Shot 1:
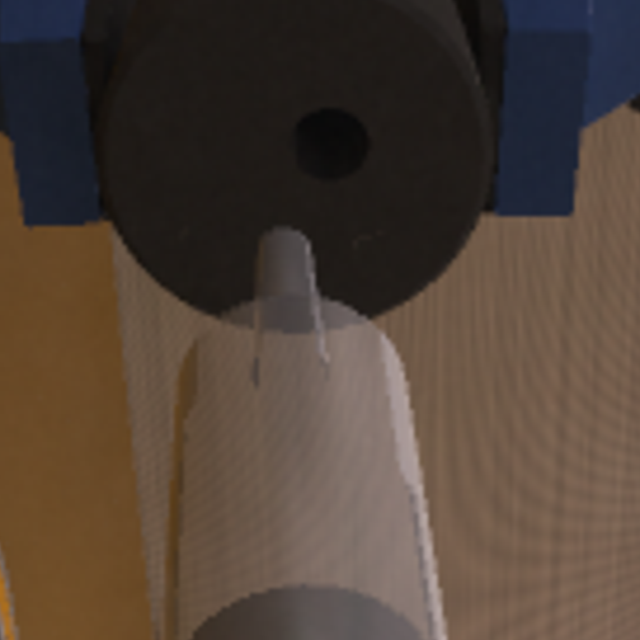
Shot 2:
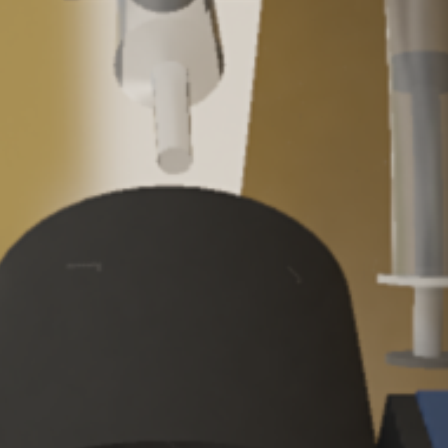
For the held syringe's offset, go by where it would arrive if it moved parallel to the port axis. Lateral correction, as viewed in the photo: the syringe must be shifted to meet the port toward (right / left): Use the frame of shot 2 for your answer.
Left
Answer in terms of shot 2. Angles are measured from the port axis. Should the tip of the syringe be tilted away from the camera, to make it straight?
Yes
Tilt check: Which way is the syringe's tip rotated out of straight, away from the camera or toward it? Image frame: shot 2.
The tip is rotated 2° toward the camera.
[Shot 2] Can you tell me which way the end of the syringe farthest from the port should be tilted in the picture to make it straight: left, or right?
Right
